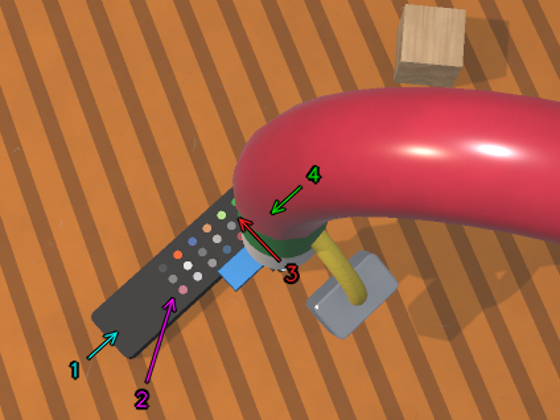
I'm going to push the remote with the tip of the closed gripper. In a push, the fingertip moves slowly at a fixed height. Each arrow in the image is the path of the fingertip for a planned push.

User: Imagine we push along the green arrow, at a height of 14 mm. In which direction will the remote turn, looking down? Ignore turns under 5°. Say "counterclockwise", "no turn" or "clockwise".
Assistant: no turn
